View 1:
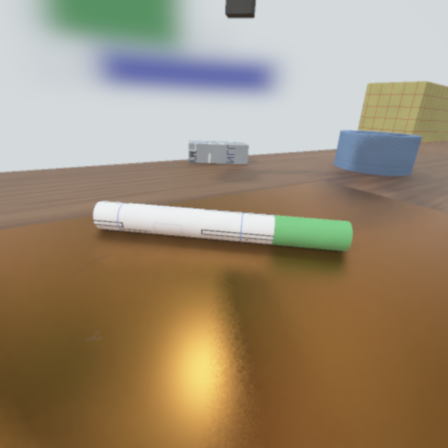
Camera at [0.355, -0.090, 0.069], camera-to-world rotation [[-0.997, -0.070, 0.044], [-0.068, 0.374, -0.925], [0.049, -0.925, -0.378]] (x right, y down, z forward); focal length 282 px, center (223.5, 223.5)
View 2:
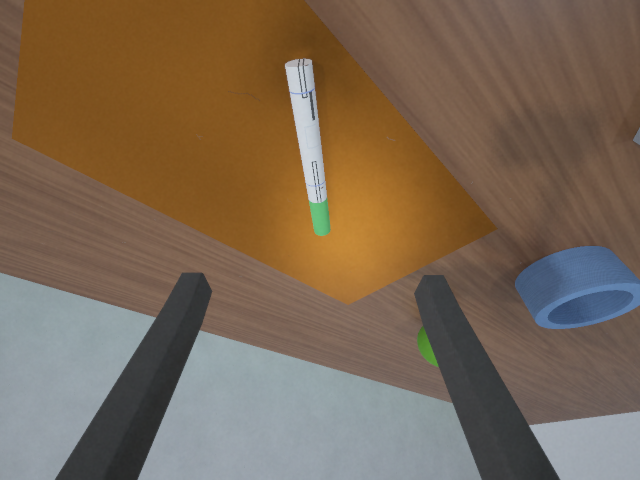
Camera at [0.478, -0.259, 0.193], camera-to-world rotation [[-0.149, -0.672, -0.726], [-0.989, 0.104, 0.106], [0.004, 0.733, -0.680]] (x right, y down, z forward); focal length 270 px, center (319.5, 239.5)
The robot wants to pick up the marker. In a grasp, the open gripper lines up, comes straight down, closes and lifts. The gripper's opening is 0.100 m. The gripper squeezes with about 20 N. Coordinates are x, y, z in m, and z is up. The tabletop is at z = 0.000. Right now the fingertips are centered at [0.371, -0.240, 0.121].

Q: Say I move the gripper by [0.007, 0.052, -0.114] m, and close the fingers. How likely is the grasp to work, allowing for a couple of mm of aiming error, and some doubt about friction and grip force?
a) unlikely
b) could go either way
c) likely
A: a

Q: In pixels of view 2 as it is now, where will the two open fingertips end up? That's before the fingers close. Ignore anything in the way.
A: [181, 157] and [313, 160]

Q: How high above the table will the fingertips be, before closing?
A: 0.007 m

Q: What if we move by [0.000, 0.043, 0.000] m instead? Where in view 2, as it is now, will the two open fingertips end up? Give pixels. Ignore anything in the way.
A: [125, 290] and [329, 292]

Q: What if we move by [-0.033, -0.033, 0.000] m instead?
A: [291, 311] and [471, 312]
